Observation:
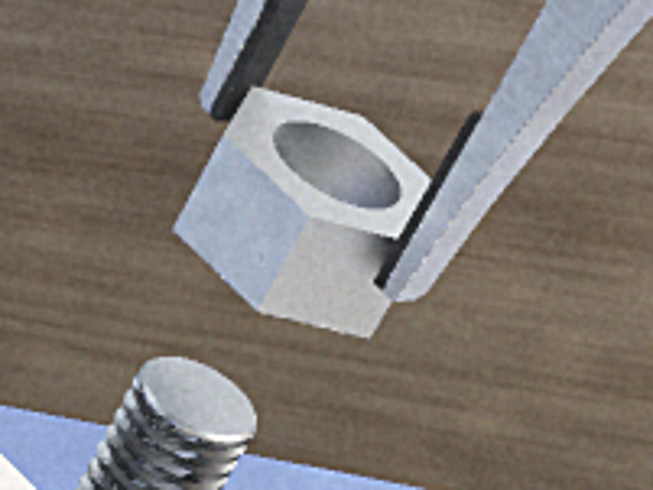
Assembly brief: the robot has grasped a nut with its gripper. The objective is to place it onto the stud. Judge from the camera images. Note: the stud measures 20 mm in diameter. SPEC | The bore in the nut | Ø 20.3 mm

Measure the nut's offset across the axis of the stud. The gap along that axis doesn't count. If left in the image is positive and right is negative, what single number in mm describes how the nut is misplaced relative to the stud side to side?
-1.0 mm
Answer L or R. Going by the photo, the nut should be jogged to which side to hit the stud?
L
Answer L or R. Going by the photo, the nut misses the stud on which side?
R
